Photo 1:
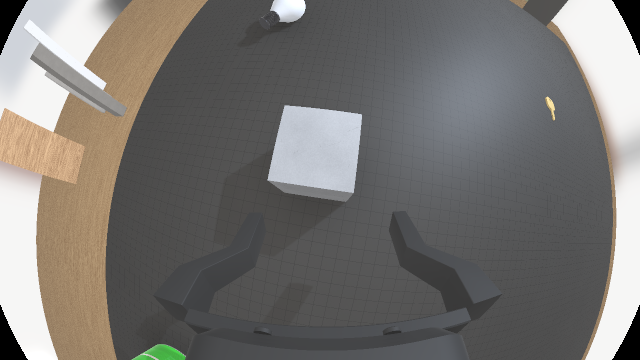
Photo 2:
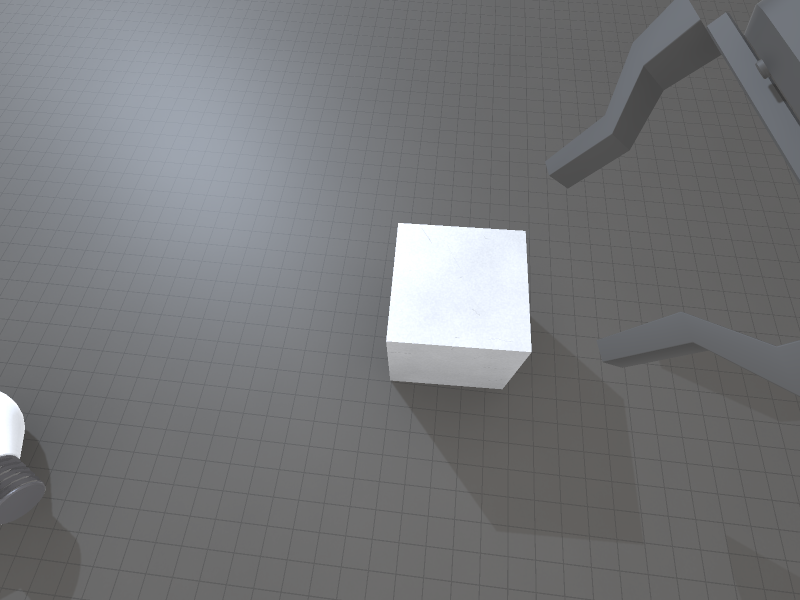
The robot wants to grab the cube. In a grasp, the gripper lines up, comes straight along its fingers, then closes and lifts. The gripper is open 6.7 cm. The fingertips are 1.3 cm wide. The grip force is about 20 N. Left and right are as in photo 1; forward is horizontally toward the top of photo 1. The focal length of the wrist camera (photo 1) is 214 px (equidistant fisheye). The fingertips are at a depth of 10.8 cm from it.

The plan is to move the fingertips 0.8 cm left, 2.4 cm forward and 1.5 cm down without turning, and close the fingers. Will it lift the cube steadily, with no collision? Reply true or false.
true
